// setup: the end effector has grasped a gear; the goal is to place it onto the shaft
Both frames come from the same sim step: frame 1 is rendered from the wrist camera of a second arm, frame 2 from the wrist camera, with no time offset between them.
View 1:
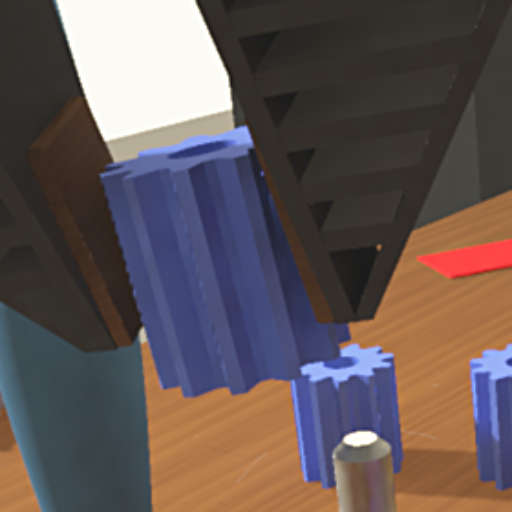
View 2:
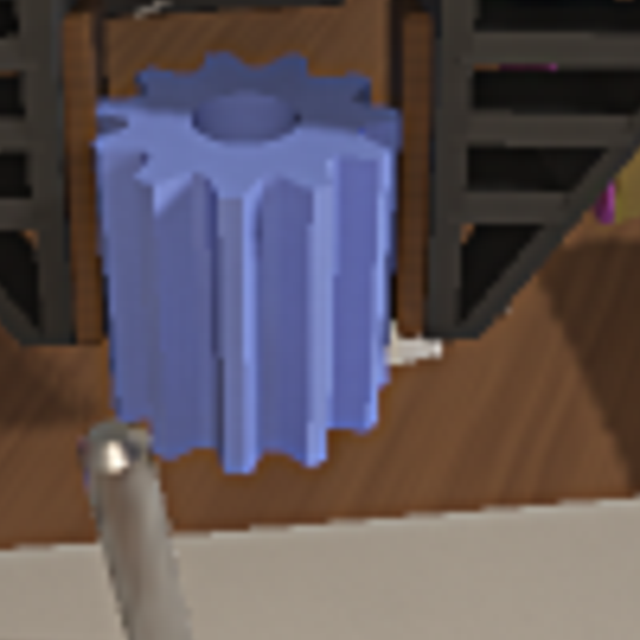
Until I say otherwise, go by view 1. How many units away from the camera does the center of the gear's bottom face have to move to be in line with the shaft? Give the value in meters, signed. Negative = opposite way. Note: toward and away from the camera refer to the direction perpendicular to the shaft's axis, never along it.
-0.0082

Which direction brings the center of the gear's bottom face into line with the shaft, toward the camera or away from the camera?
Toward

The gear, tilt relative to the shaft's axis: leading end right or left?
Right

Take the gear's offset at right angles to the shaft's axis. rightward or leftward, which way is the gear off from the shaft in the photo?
leftward

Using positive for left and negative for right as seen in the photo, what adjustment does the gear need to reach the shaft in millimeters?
-9.6 mm

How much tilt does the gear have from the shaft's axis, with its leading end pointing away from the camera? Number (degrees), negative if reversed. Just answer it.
-1.0
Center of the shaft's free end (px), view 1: x=360, y=438
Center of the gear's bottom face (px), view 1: x=256, y=358
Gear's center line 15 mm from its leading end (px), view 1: x=220, y=220
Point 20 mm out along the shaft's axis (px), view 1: x=339, y=246
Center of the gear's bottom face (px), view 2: x=248, y=384
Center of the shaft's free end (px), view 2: x=109, y=432
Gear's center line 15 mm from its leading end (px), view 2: x=246, y=211
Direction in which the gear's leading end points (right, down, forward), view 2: [-0.02, 0.74, 0.68]
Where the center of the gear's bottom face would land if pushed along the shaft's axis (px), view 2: x=259, y=453
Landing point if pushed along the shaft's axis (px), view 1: x=264, y=420
